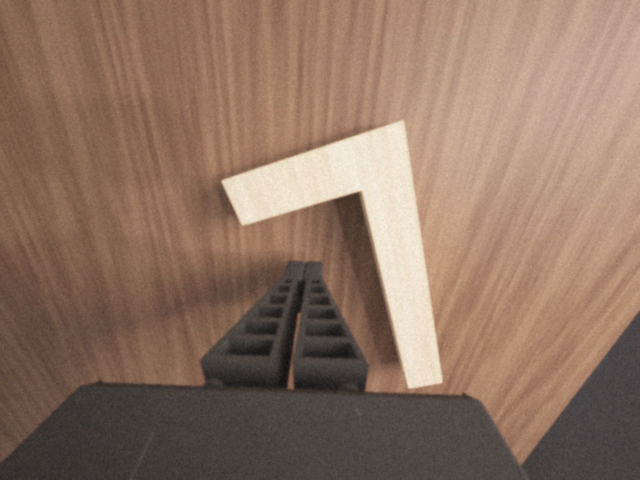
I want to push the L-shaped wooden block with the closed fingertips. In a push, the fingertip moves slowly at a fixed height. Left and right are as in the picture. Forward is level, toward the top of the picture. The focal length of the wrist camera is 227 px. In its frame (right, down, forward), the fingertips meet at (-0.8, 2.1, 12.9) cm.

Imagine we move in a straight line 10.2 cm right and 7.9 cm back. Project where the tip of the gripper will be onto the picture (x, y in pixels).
(455, 376)

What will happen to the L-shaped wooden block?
It slides, and turns counterclockwise by about 20° (seen from above).
